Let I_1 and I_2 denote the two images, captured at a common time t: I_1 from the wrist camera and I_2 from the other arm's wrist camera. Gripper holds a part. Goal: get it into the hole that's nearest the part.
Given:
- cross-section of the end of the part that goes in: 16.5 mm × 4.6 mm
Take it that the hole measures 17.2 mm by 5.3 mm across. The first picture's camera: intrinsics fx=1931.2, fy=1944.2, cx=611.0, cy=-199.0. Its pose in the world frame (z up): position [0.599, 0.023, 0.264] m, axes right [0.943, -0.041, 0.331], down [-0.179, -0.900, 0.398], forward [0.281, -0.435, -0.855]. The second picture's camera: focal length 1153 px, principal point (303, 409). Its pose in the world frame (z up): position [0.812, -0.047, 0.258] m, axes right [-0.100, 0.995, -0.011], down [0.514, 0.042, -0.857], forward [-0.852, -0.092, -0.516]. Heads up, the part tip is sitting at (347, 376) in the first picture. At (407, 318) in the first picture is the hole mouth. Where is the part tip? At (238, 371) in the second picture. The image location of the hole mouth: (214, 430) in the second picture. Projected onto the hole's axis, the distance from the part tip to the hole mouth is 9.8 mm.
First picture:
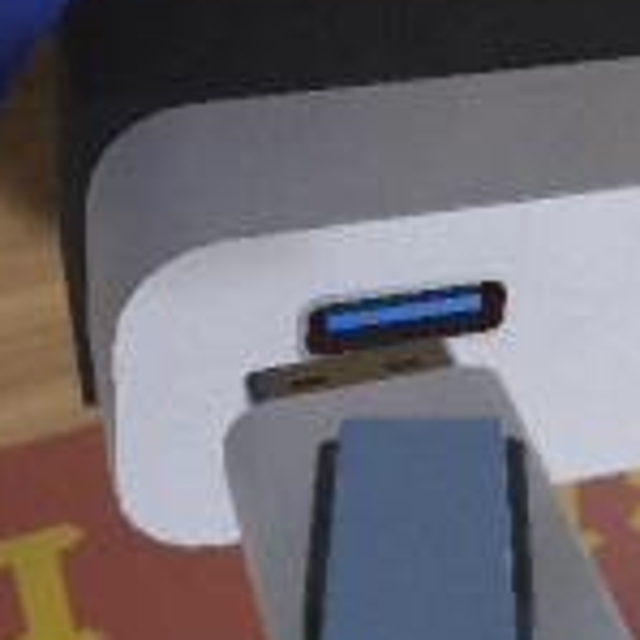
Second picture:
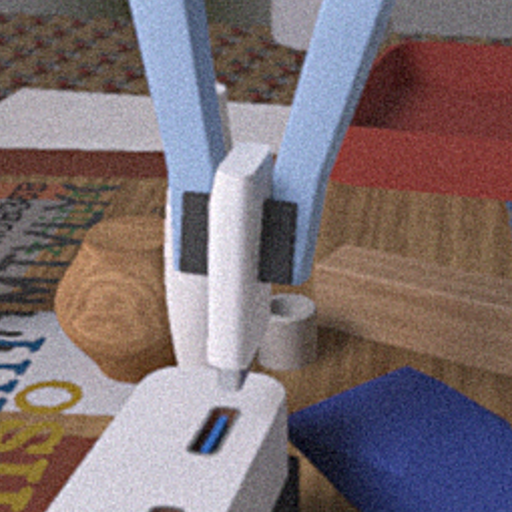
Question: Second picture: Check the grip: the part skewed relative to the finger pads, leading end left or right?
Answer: Left
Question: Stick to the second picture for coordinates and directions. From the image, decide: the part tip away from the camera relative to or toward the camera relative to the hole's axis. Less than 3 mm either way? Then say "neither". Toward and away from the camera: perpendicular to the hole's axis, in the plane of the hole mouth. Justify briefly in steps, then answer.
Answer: The second picture: leading end at (238, 371), hole at (214, 430)
The first picture: leading end at (347, 376), hole at (407, 318)
Let g be the gap along the axis, d the offset away from the second picture's camera, and s the offset to the right in the second picture
s ≈ 5.5 mm
In the second picture it looks 11.4 mm out along the axis: 0.85 g + 0.53 d - 0.01 s = 11.4
In the first picture it looks -5.8 mm across the axis (right is positive): -1.0 d + 0.01 s = -5.8
Solving: g = 9.8 mm, d = 5.9 mm
Final answer: Away
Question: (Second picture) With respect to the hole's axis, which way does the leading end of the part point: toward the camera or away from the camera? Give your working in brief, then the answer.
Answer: If it were straight, the part would be seen about 61° from end-on
It's seen about 59° from end-on
Its rear end leans 61 - 59 = 2° toward the camera, so its leading end points away from the camera
Final answer: Away
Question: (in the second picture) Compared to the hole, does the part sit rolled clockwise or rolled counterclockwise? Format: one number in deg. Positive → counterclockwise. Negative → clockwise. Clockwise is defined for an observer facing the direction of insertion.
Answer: 2
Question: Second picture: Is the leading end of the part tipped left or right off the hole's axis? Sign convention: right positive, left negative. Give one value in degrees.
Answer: -4
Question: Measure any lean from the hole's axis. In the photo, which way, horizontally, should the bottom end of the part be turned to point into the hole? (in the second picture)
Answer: Right
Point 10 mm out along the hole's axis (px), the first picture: (437, 397)
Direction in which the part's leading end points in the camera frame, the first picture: [-0.34, -0.33, 0.88]
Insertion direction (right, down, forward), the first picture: [-0.33, -0.40, 0.86]
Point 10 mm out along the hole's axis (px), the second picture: (211, 386)
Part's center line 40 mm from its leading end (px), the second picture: (244, 179)
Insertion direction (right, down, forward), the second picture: [0.01, 0.86, 0.52]
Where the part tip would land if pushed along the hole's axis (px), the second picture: (240, 413)
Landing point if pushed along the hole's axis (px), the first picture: (322, 298)
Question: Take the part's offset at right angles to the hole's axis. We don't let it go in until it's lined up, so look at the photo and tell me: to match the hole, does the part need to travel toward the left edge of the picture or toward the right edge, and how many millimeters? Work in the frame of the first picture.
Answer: Toward the right edge, 6.0 mm
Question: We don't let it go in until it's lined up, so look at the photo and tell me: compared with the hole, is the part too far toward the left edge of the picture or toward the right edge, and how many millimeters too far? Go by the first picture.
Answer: Toward the left edge, 6.0 mm
